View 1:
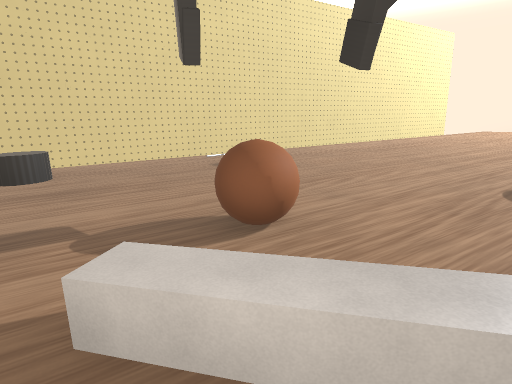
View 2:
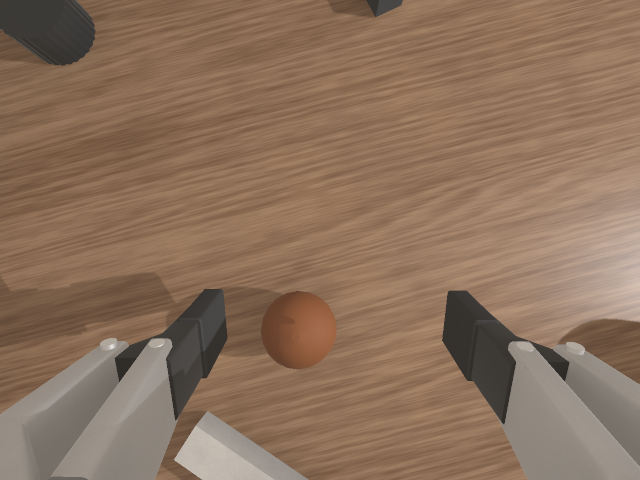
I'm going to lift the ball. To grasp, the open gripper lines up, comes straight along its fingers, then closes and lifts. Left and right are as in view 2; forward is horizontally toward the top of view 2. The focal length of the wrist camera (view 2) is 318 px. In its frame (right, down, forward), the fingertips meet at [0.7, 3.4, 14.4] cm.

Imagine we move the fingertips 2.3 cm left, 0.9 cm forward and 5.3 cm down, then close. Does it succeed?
No

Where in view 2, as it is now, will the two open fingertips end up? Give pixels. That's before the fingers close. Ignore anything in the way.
[216, 286] and [375, 287]

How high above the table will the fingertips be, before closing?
4.2 cm

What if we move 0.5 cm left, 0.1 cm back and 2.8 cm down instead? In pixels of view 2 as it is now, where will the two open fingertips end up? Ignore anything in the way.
[233, 309] and [416, 310]

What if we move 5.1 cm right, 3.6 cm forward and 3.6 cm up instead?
[340, 226] and [627, 226]
